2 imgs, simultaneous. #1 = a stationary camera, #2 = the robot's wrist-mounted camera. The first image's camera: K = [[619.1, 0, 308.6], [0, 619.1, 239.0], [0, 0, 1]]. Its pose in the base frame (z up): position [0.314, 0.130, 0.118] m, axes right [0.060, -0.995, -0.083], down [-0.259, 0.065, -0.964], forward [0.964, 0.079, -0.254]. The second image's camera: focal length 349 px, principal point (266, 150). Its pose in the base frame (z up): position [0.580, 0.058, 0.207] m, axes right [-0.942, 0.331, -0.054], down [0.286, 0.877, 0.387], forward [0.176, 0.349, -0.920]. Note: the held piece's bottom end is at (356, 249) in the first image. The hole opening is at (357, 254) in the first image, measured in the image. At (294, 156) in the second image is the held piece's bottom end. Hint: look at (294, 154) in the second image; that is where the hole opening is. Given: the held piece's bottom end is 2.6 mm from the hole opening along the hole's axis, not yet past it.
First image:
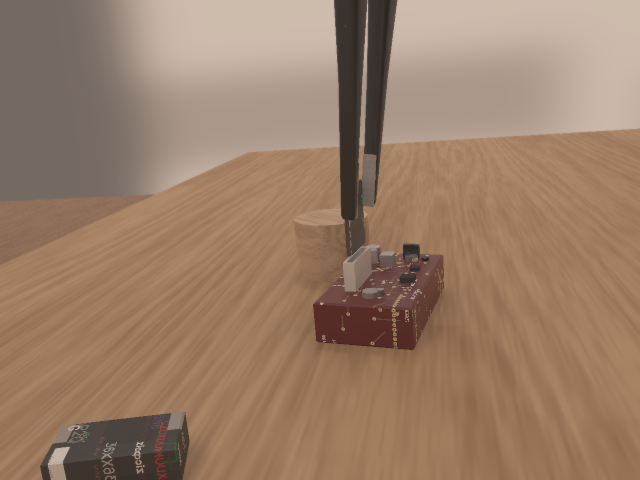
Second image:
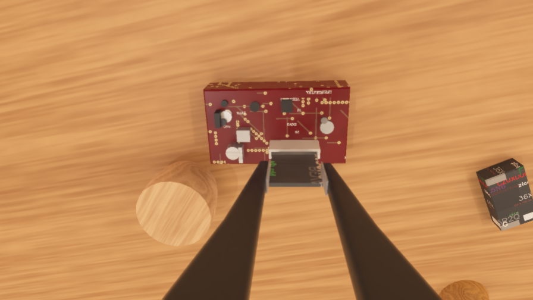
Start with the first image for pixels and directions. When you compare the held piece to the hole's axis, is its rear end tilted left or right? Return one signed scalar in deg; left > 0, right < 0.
0

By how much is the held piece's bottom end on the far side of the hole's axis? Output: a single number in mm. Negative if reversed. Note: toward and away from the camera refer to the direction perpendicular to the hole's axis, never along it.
0.1

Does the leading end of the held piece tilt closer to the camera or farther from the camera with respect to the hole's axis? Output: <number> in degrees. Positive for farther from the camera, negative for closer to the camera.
0

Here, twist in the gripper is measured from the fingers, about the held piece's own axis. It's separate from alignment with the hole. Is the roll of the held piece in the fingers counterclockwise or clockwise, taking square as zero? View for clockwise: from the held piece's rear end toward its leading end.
Counterclockwise
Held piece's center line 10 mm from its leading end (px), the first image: (355, 229)
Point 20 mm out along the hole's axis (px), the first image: (354, 214)
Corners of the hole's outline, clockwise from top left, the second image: (271, 151), (317, 151), (317, 156), (271, 156)
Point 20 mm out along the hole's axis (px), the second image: (295, 170)
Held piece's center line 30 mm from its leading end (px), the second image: (295, 182)
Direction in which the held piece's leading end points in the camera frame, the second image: [0.06, -0.39, 0.92]
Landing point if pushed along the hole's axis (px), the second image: (294, 154)
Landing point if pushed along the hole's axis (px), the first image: (356, 254)
